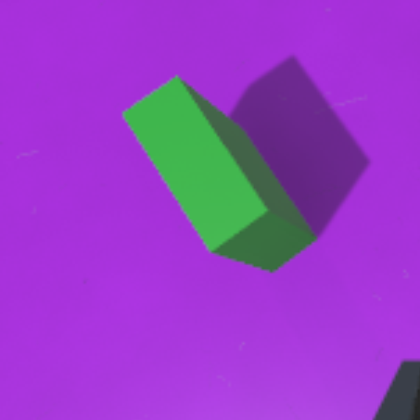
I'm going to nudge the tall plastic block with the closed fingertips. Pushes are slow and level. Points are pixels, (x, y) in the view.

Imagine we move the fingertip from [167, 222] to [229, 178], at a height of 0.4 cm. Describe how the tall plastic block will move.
It slides, and turns clockwise by about 25° (seen from above).
